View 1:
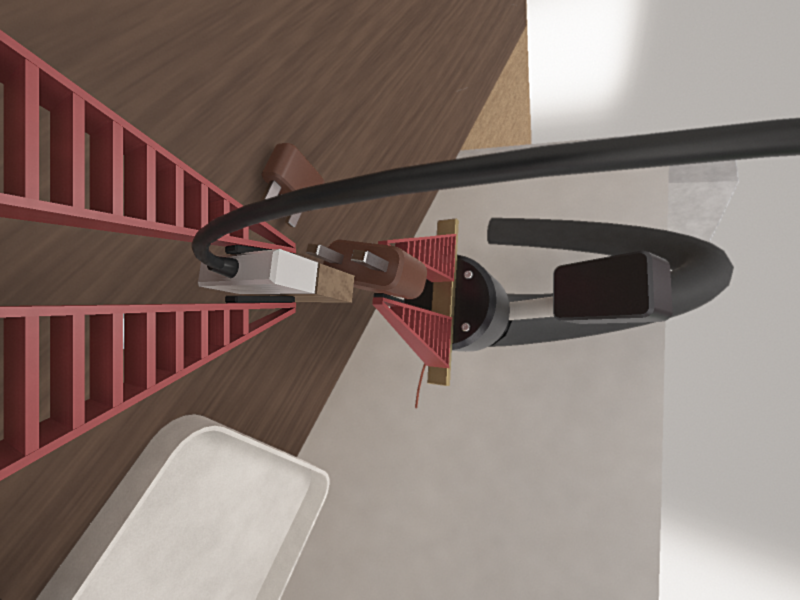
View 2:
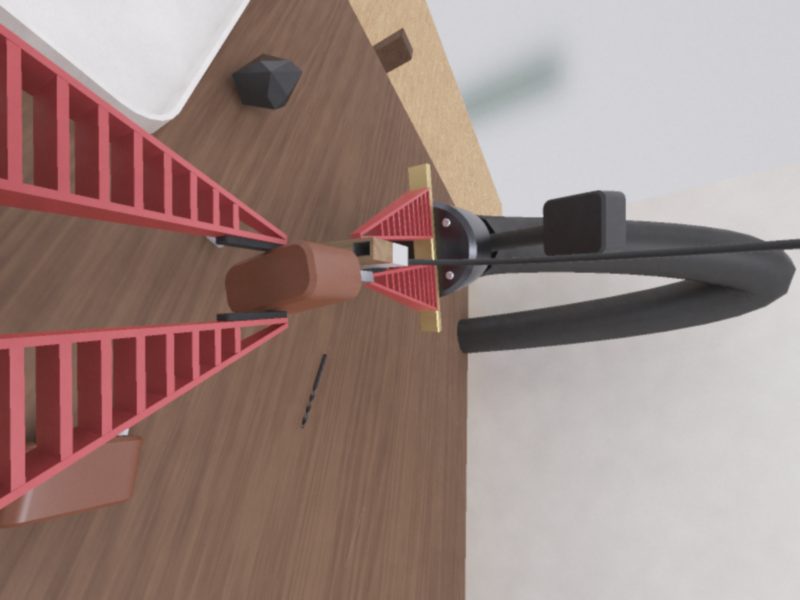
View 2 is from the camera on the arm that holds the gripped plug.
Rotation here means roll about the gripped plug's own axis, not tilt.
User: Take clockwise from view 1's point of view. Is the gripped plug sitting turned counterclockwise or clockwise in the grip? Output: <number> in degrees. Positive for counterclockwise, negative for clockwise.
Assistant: -10
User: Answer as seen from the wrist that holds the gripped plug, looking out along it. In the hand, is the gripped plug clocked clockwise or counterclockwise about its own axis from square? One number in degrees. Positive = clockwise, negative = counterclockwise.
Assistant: -10
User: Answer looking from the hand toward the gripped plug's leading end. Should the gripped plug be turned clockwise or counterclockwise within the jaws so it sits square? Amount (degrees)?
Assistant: 10° clockwise
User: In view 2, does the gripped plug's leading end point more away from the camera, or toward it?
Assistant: away
